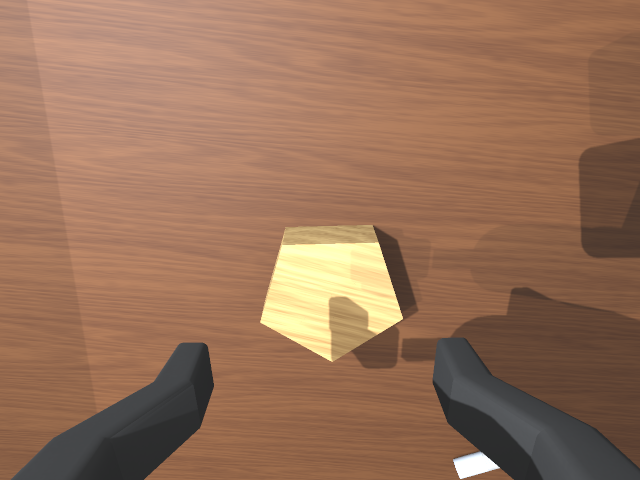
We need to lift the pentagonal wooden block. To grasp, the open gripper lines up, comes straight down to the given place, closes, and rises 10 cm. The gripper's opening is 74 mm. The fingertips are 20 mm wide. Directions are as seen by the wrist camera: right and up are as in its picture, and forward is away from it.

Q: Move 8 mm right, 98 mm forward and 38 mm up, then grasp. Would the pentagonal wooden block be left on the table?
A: No

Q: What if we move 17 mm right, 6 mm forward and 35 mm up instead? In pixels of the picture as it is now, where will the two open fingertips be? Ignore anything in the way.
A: (263, 259) and (477, 255)

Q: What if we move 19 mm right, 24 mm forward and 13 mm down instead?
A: (275, 380) and (464, 376)

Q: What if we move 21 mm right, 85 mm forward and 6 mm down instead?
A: (293, 328) and (428, 325)

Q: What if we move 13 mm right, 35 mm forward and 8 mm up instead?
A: (264, 320) and (441, 317)
